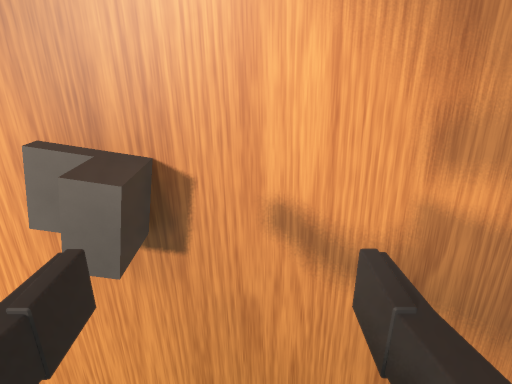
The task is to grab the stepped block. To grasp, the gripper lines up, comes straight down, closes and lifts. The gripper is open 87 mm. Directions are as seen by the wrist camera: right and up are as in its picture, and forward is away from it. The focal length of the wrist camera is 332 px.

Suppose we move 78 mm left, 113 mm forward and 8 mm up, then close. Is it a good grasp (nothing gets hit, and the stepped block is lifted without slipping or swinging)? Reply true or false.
true

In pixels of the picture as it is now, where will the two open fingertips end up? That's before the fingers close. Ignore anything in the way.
(58, 222) and (188, 222)

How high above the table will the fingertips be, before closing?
23 mm

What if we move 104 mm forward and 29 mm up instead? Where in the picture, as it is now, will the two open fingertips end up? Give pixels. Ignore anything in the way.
(171, 191) and (306, 191)

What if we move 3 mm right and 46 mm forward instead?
(145, 253) and (331, 253)

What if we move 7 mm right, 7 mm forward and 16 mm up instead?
(121, 229) and (370, 228)

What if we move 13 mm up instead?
(91, 239) and (355, 239)

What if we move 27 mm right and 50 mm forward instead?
(199, 252) and (381, 251)

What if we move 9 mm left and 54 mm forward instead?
(128, 250) and (305, 250)

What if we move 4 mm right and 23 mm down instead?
(102, 349) and (366, 348)
